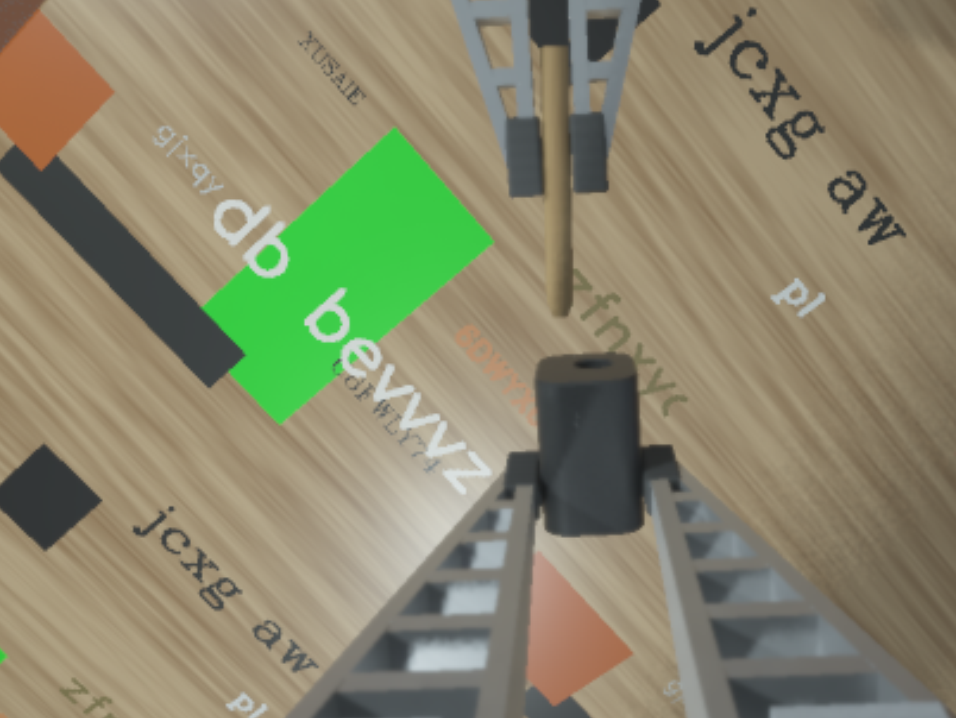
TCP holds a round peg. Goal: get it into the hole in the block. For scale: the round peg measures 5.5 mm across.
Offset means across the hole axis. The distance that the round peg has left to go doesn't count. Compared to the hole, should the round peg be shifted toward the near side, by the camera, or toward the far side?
Toward the near side, 7.0 mm.
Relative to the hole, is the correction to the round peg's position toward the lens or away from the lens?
Toward the lens
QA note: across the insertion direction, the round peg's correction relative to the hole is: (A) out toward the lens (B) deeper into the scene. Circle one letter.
A
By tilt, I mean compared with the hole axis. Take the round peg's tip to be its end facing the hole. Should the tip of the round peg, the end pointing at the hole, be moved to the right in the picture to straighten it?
Yes
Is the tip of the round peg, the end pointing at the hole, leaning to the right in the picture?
No
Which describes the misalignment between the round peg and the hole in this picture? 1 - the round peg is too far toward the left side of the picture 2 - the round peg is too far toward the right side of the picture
1
